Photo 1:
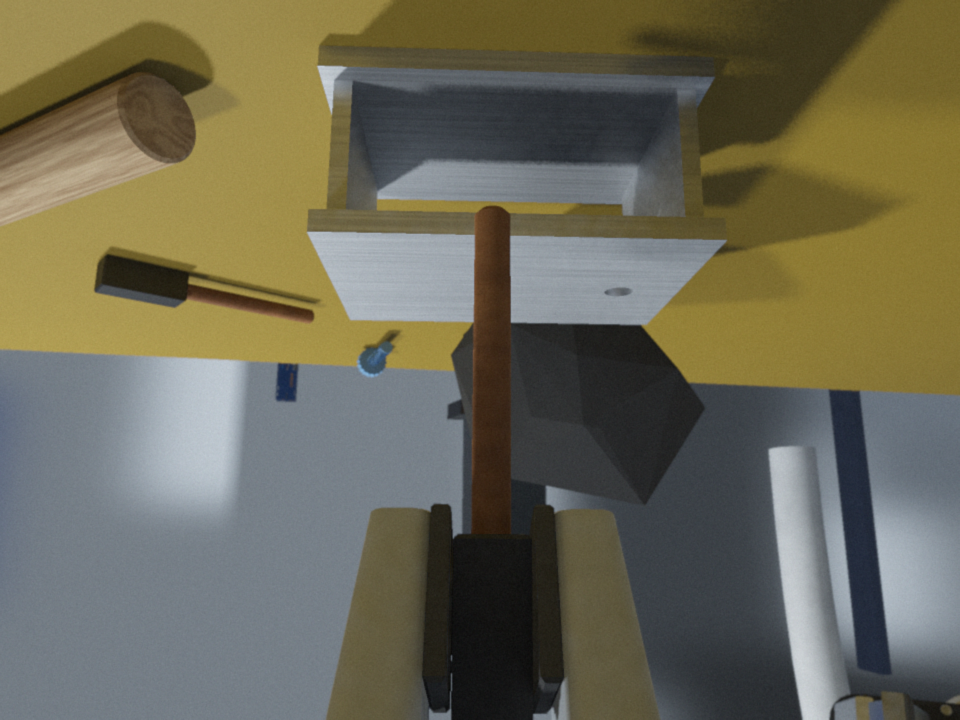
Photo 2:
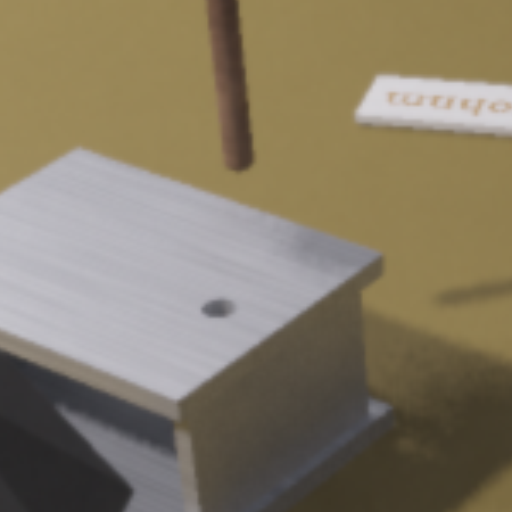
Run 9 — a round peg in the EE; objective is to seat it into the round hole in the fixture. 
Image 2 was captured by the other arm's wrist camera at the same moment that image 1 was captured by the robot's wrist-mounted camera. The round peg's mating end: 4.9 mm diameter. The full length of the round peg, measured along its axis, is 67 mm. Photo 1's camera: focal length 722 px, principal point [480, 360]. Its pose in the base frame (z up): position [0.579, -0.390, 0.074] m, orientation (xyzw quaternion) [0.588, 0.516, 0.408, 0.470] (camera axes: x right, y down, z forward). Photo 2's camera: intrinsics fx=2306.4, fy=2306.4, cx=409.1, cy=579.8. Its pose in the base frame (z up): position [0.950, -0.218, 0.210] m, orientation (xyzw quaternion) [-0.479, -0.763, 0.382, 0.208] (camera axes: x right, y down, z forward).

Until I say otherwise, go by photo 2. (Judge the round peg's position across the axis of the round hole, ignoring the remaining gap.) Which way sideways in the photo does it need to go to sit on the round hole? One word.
left
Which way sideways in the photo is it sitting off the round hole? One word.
right
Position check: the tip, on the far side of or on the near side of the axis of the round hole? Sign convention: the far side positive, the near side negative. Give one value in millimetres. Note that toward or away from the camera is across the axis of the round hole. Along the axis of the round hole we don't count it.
42
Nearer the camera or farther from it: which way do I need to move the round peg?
Nearer the camera.
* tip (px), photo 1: [492, 210]
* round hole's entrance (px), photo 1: [618, 291]
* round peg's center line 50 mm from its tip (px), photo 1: [490, 590]
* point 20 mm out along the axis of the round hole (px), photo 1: [622, 398]
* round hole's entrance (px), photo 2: [219, 308]
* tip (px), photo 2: [239, 166]
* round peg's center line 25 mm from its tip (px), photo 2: [224, 22]
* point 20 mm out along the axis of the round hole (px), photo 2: [205, 187]
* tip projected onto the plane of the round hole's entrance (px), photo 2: [239, 167]
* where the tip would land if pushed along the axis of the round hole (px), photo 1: [492, 209]
